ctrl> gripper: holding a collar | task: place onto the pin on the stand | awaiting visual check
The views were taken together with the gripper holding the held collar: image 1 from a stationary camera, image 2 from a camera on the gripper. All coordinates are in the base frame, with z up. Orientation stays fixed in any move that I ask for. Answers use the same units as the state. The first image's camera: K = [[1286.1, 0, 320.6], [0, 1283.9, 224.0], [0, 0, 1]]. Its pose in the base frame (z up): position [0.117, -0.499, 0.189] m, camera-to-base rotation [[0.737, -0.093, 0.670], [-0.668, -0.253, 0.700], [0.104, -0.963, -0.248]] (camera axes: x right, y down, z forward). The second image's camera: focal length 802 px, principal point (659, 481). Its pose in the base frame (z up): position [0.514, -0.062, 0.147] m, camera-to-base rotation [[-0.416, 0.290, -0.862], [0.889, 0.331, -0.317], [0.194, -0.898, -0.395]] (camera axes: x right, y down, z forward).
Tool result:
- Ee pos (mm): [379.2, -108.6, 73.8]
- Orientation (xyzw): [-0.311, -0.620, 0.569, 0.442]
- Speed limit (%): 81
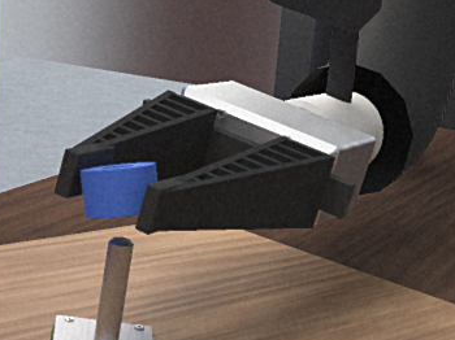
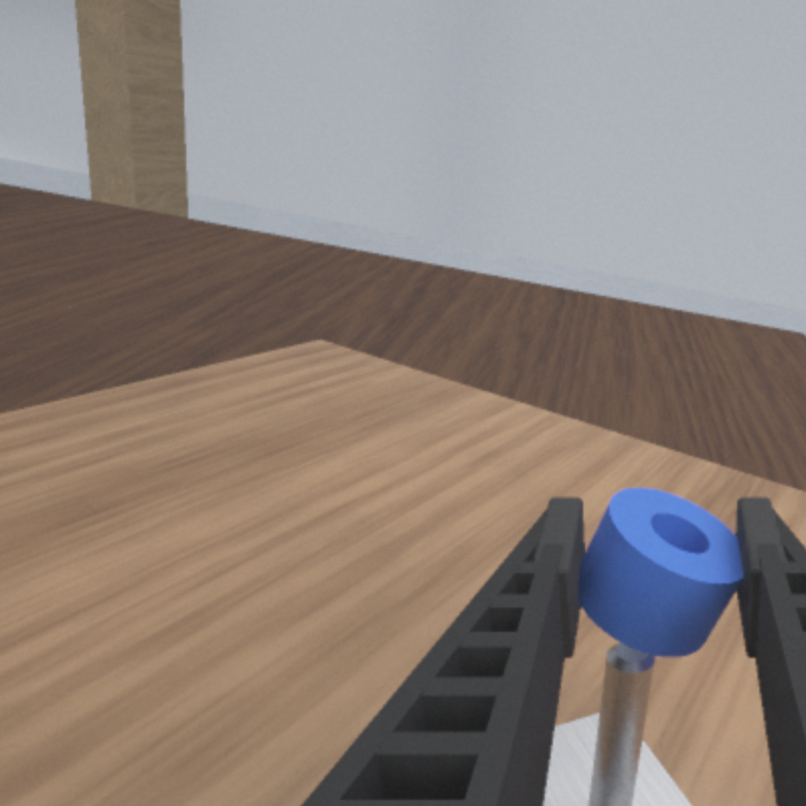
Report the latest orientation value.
[-0.311, -0.620, 0.569, 0.442]
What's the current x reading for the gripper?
379.2
